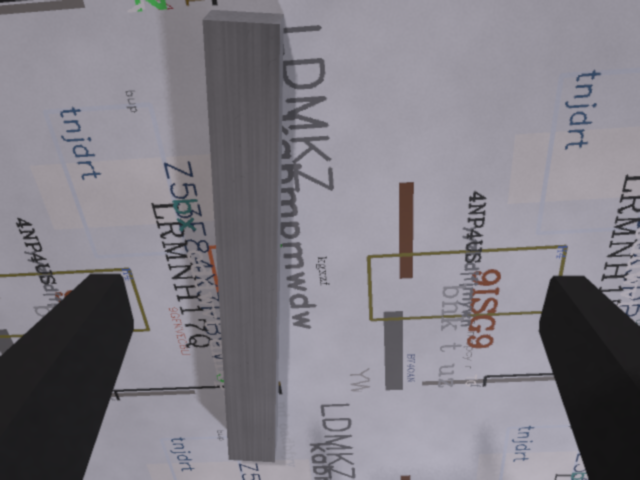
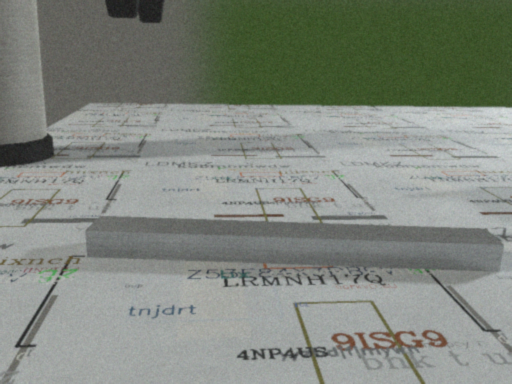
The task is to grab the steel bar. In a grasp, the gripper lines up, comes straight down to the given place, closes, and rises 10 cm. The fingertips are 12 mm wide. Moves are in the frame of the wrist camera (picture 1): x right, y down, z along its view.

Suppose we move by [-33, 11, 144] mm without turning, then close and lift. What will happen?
It's held firmly, and lifts cleanly.
